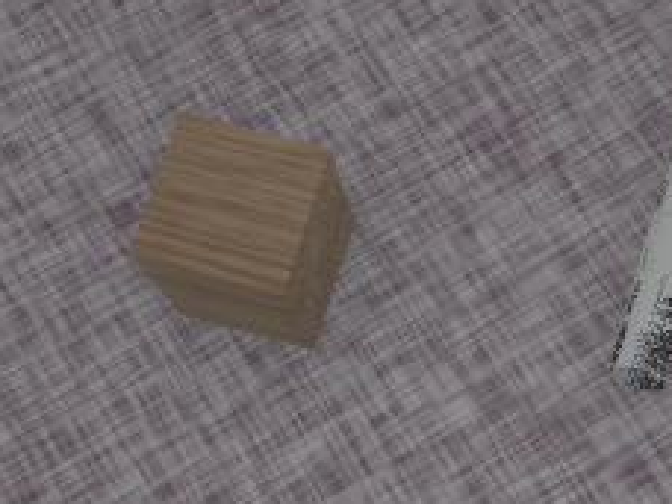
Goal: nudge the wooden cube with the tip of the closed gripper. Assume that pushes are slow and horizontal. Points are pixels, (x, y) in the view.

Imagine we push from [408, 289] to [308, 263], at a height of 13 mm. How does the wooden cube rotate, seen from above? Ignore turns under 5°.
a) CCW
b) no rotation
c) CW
b

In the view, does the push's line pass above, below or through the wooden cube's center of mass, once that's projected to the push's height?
Through it

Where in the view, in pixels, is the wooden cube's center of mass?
[250, 237]

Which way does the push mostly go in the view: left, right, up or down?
left
